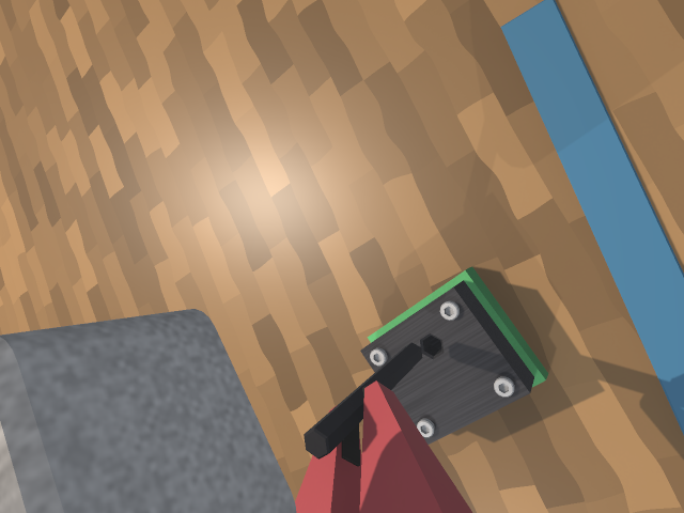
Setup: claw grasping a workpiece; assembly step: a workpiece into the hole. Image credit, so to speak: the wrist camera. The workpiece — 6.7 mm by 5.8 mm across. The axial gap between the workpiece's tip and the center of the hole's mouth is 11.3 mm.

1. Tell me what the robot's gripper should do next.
Shift the workpiece 3 mm right and 1 mm down in the image. Then slide it straight in.

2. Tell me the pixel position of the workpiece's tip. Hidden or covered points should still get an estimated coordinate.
[413, 352]

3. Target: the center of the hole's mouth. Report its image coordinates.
[431, 346]

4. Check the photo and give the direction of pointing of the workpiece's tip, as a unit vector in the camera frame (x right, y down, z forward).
[0.46, -0.11, 0.88]

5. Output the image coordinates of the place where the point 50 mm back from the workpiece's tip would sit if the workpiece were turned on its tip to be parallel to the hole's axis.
[341, 420]

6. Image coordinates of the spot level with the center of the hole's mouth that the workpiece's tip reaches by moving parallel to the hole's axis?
[424, 342]

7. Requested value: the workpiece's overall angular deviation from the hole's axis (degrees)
0°
